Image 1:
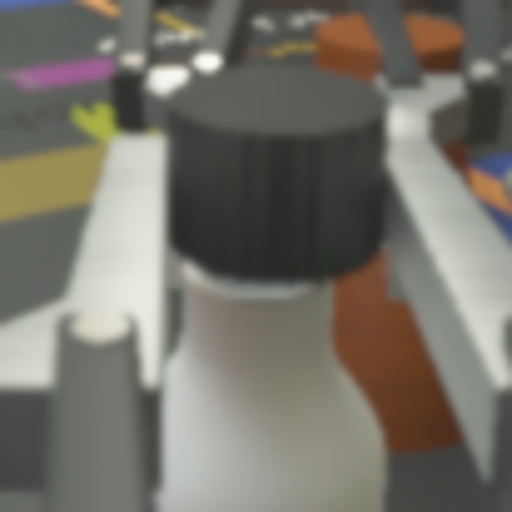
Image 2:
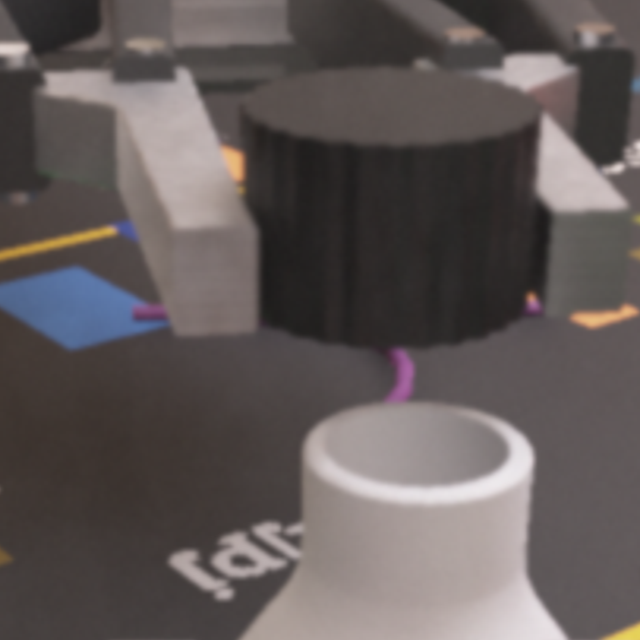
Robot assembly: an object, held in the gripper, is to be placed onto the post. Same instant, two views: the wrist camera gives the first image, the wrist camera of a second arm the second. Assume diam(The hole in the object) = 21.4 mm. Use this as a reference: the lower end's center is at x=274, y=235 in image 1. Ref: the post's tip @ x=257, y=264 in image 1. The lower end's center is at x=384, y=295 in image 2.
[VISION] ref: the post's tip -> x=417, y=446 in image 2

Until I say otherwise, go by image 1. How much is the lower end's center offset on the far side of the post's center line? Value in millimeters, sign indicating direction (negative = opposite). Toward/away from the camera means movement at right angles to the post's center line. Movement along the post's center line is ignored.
-11.7

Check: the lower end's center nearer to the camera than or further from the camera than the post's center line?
nearer

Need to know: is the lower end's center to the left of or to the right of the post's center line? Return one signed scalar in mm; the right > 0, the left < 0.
2.0

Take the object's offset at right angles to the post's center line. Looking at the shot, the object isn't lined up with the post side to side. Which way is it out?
Right

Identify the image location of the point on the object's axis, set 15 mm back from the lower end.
x=276, y=118

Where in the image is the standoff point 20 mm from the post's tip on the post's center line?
x=261, y=123

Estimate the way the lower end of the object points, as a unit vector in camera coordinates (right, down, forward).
[0.00, 0.96, 0.26]

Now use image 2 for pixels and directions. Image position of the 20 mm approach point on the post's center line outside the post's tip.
x=427, y=228

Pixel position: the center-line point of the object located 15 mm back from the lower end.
x=390, y=134

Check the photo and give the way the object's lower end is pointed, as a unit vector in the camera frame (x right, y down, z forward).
[0.01, 0.89, 0.45]

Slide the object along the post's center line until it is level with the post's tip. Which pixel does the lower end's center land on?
x=380, y=393

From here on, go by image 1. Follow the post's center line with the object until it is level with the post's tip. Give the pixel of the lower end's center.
x=272, y=307

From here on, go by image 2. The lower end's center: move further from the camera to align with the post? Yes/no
no

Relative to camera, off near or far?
Far
